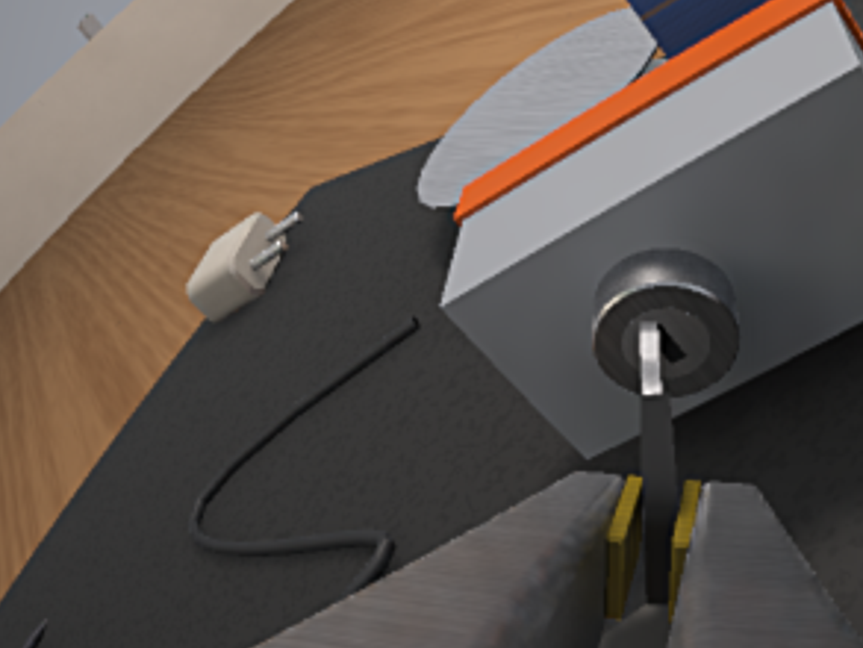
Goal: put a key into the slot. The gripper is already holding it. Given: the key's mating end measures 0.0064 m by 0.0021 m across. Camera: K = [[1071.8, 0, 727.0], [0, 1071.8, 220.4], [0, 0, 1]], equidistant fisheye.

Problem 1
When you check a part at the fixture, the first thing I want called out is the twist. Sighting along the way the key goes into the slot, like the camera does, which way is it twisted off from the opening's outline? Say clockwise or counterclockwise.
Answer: clockwise

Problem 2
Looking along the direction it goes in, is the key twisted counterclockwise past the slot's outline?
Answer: No.

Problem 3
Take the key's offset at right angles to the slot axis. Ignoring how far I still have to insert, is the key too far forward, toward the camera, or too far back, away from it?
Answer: It's too far forward.

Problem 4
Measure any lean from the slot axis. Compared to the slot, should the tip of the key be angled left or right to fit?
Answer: Right.

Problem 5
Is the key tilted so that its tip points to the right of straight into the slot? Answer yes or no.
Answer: no

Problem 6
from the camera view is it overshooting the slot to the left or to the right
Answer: to the left

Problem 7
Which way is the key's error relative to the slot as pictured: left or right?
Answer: Left

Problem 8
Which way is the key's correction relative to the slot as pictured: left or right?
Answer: Right
